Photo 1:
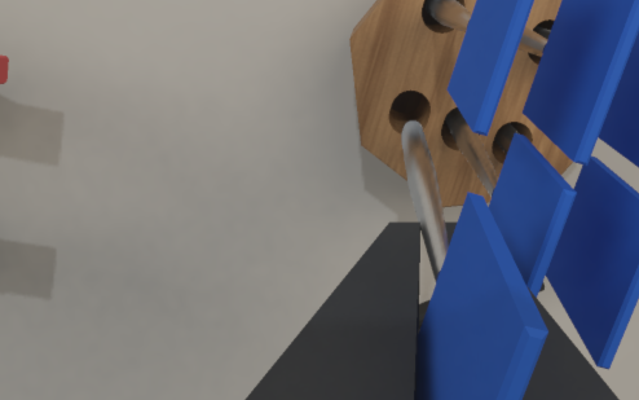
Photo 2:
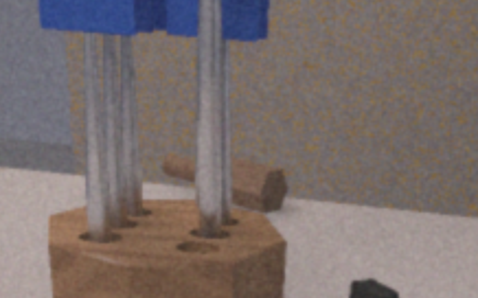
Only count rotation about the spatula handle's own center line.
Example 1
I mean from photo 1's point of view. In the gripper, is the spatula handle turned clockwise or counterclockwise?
Clockwise

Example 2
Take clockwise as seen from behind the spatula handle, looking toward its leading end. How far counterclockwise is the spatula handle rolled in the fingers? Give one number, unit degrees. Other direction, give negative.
-18

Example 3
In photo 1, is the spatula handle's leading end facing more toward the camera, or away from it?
Away
